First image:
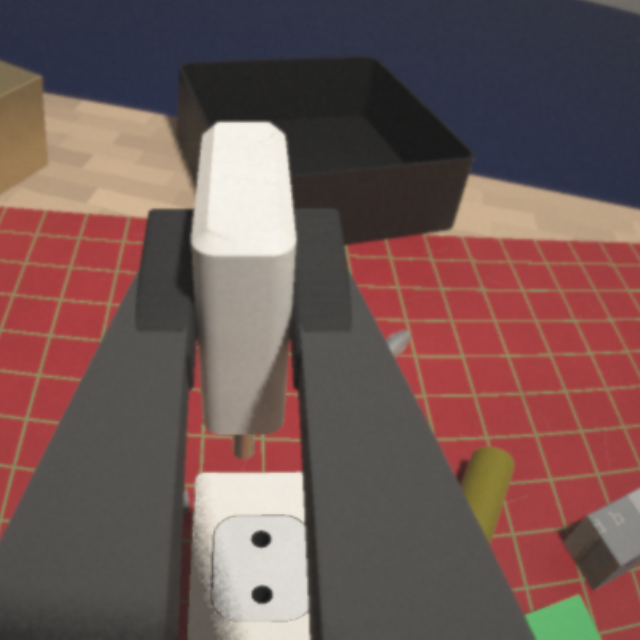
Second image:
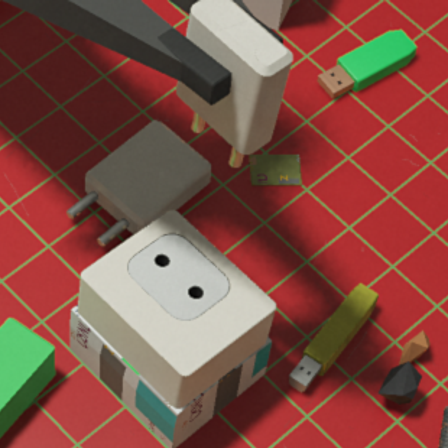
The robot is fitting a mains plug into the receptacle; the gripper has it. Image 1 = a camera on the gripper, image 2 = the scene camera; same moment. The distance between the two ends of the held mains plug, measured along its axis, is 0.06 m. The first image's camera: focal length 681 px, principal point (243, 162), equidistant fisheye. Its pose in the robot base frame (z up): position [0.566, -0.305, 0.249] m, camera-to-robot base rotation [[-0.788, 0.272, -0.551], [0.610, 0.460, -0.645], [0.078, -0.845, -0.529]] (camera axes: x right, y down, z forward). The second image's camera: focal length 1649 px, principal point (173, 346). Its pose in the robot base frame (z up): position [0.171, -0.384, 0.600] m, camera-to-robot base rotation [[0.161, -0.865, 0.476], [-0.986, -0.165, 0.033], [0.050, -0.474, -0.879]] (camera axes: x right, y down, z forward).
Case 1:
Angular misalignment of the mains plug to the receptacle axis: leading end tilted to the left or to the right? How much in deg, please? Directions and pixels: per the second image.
1° left
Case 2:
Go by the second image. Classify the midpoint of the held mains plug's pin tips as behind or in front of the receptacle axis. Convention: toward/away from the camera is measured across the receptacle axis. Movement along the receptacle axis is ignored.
behind
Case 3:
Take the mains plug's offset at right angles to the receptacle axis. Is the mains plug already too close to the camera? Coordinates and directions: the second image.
No
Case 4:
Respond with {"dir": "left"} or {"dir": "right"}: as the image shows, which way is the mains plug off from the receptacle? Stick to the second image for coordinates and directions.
{"dir": "right"}
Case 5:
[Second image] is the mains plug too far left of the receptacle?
no
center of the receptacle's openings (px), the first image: (261, 566)
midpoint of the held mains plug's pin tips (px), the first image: (243, 415)
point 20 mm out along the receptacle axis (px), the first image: (263, 537)
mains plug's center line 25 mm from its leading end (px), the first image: (243, 333)
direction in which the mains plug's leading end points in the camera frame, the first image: [0.00, 0.86, 0.52]
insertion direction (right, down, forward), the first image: [0.00, 0.85, 0.53]
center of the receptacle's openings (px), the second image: (178, 276)
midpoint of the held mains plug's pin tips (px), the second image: (216, 145)
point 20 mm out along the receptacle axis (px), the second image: (184, 246)
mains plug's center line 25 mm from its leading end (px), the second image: (226, 100)
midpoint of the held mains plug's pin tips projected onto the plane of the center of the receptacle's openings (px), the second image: (190, 270)
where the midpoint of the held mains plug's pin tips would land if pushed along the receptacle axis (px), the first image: (243, 564)
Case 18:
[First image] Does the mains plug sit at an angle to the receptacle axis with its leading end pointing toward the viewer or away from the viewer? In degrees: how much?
1° toward
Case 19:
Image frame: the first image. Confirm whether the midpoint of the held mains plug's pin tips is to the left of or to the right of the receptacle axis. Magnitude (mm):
5.4 mm left
